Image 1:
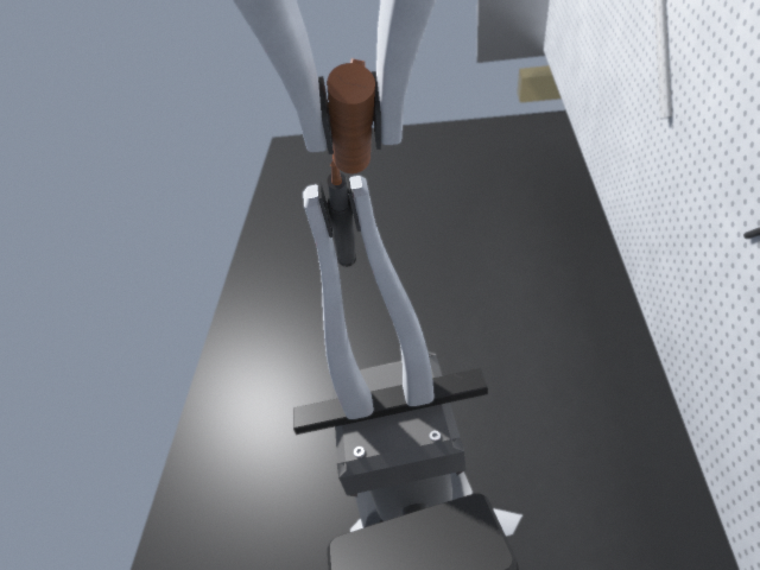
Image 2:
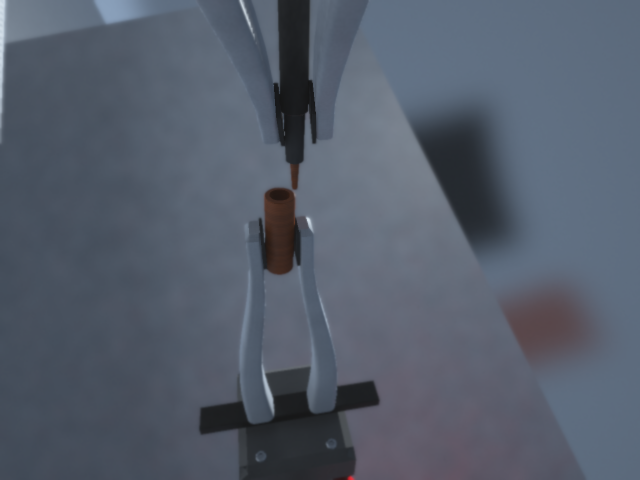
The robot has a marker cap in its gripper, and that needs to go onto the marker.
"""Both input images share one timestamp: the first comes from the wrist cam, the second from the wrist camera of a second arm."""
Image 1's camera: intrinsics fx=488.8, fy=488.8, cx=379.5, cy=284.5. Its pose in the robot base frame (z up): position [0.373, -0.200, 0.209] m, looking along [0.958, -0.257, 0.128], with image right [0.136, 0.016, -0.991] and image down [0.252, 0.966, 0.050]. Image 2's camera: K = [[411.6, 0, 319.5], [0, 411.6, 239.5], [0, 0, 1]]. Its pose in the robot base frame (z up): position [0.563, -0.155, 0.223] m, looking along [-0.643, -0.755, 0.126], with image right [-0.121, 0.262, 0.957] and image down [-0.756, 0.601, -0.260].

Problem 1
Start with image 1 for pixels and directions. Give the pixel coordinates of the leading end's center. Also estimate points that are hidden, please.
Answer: [351, 157]
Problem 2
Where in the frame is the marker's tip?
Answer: [334, 163]
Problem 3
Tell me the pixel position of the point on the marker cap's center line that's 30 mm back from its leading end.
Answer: [351, 84]
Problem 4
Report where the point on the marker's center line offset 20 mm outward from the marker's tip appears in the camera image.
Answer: [328, 121]
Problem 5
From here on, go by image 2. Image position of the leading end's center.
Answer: [279, 194]
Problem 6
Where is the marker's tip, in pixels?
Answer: [294, 188]
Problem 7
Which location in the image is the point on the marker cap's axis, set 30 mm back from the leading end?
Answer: [279, 264]
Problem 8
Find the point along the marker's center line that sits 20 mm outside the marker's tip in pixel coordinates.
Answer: [294, 237]
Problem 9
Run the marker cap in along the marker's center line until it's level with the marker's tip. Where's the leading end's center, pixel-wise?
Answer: [279, 188]
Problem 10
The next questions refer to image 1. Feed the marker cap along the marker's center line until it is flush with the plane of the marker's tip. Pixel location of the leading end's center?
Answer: [351, 161]
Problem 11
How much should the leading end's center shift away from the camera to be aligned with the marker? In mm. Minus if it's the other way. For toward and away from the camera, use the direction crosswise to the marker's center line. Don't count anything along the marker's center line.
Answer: -0.3
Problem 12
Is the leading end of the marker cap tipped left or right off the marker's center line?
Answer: Left
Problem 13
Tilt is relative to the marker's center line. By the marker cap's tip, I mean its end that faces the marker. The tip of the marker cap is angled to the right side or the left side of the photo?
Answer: It is angled to the left side.
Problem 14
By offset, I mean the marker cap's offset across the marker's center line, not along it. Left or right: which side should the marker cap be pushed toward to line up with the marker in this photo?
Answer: left
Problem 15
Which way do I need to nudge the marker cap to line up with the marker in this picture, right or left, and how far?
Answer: Left, 4.8 mm
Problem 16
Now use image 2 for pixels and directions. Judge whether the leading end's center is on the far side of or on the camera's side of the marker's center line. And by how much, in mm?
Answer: Camera's side, 0.2 mm
